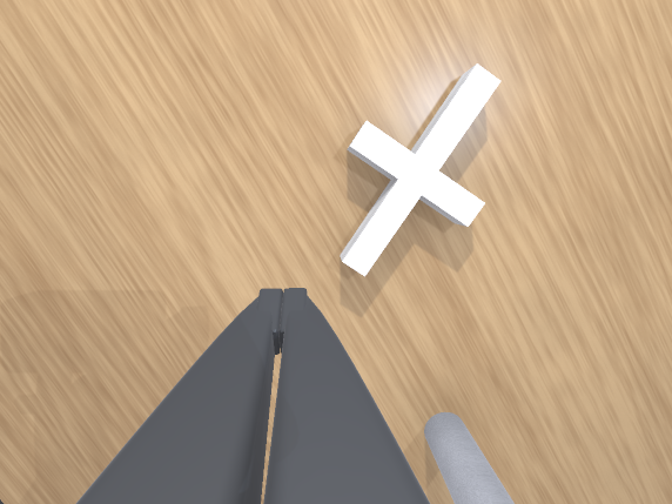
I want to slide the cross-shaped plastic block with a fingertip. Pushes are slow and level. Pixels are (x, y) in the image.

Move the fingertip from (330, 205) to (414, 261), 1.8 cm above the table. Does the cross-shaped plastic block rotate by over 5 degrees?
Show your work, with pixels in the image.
In the image, it goes mostly right.
The center of mass is at (413, 175).
The push's line passes below the center of mass.
Pushing right, below the center of mass, turns it counterclockwise.
Answer: Yes.
